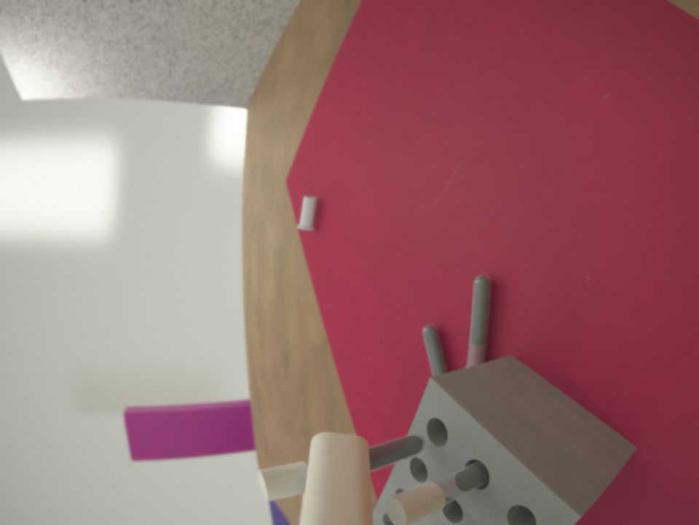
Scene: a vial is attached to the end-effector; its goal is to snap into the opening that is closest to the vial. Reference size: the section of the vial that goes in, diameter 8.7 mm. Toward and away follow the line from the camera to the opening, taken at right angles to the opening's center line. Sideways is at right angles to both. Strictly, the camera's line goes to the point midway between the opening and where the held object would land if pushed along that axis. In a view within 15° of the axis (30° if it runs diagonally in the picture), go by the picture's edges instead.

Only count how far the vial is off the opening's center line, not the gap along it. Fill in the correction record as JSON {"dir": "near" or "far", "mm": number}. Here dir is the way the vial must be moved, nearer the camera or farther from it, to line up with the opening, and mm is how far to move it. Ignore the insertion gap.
{"dir": "near", "mm": 4.5}
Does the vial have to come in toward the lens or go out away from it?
in
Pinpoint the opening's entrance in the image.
[436, 432]
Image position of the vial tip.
[422, 441]
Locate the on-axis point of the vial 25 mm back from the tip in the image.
[365, 460]
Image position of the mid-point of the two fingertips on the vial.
[335, 460]
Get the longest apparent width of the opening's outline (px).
30
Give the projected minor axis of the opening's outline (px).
20
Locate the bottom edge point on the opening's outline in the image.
[441, 446]
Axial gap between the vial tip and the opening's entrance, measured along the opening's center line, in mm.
4.3 mm
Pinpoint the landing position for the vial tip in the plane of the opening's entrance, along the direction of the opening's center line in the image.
[431, 438]
